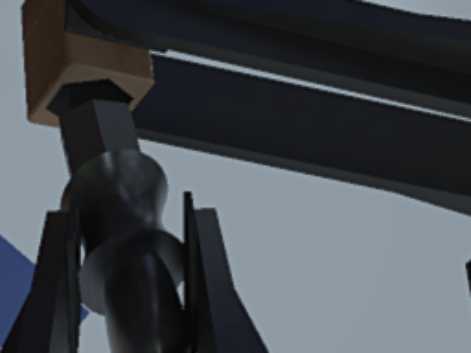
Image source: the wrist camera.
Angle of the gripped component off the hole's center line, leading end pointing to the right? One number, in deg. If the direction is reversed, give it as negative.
-7.5
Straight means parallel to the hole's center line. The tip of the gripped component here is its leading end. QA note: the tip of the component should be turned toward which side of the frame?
Right
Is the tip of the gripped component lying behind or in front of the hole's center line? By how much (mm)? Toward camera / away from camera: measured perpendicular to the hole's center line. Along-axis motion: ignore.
In front, 6 mm
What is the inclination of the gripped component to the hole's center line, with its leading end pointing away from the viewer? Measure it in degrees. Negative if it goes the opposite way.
-2.9
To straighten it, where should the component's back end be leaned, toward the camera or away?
It should be leaned toward the camera.
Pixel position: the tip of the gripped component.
(93, 119)
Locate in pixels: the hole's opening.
(89, 103)
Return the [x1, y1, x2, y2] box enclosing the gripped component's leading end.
[60, 99, 126, 138]
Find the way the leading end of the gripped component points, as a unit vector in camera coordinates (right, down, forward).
[-0.23, -0.87, 0.43]
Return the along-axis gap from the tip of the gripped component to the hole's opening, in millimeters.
7 mm
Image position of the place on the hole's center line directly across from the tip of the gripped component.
(93, 141)
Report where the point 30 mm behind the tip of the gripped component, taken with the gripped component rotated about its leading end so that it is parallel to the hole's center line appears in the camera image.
(110, 299)
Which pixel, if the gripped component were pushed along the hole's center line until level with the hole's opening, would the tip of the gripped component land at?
(90, 80)
